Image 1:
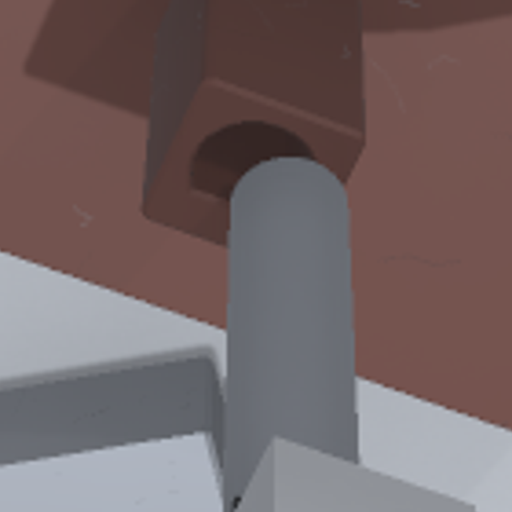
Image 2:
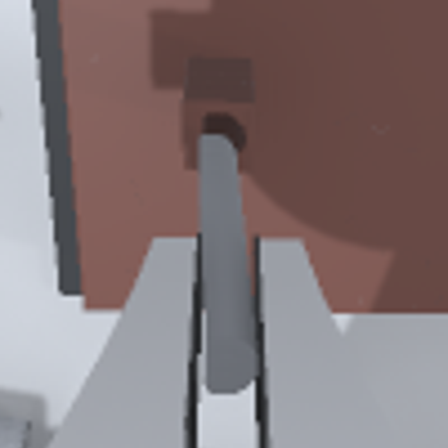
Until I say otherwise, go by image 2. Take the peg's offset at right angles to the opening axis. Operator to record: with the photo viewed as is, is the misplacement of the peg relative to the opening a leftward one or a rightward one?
Leftward

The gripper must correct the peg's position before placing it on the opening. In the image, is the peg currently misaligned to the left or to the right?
To the left

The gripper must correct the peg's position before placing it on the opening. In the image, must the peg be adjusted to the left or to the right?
To the right

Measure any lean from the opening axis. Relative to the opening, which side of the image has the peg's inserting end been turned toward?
Left

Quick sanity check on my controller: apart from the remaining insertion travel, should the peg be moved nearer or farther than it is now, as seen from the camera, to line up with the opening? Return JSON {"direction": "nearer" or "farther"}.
{"direction": "nearer"}
